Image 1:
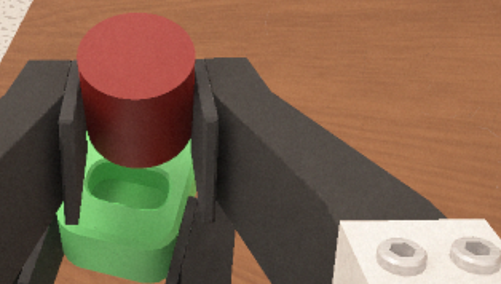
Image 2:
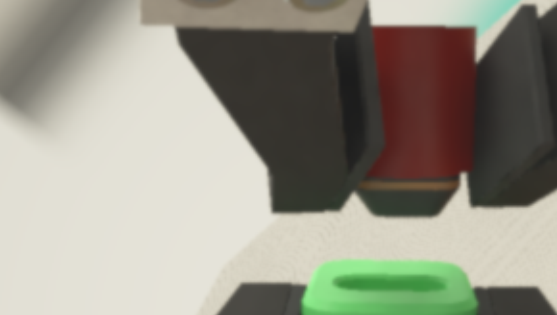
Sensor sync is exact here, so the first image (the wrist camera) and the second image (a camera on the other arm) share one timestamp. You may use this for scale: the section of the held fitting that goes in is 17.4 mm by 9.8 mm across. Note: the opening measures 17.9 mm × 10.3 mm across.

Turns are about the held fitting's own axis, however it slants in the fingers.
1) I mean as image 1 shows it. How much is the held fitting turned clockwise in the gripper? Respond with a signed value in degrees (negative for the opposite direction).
19.3

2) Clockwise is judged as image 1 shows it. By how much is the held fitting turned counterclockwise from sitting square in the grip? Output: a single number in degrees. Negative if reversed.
-19.3
